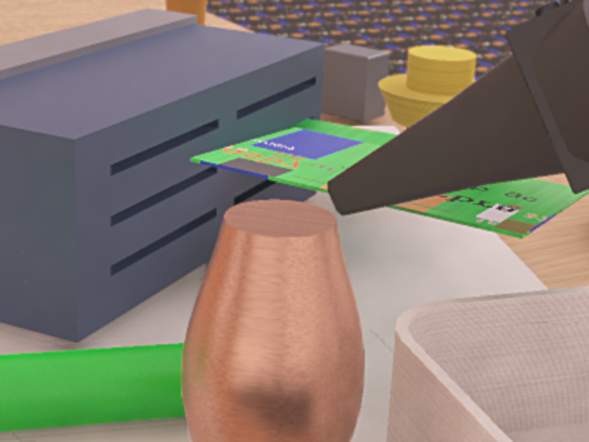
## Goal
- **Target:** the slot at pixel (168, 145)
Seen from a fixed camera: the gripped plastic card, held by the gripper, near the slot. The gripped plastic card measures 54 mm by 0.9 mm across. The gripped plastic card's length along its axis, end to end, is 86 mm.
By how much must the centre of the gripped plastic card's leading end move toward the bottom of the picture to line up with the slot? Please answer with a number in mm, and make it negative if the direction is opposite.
5
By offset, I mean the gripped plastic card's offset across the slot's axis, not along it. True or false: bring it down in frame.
True
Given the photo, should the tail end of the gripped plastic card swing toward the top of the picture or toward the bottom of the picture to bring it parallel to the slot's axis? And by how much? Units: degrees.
2 deg up
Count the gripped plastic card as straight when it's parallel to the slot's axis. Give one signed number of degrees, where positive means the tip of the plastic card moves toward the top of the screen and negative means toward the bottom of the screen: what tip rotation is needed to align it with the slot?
-2
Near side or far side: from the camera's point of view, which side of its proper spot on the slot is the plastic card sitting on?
Near side
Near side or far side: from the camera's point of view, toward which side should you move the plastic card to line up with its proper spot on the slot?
Far side
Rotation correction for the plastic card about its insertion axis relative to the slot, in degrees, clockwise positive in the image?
-4
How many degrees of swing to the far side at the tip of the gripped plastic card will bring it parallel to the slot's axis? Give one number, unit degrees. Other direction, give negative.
-2
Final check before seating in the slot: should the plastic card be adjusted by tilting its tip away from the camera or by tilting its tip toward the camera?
It should be adjusted by tilting its tip 2° toward the camera.
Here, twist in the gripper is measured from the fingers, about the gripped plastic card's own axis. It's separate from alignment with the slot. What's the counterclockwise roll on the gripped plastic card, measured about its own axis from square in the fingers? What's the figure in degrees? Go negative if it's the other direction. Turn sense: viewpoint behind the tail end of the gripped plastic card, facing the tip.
0
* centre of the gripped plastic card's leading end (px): (246,142)
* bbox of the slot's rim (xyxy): [110, 118, 218, 176]
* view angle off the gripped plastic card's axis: 61 deg
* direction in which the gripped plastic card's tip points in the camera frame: [-0.89, -0.22, 0.40]
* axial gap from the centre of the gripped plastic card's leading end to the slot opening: 25 mm
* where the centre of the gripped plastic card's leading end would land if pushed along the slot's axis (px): (165,127)
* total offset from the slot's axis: 6 mm
